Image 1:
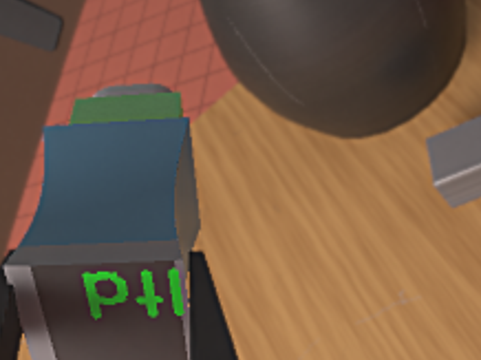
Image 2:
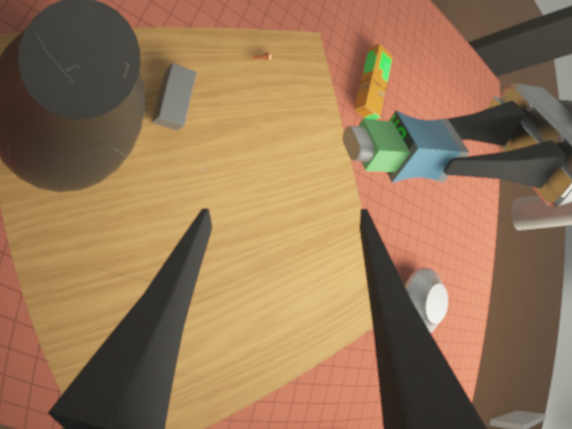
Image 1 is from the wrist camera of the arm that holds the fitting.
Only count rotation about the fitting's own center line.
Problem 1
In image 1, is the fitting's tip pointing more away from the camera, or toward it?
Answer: away
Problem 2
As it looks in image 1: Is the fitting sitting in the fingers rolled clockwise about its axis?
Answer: no
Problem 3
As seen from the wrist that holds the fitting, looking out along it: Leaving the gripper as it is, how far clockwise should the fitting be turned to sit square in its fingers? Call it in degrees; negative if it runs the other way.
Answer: 5.1
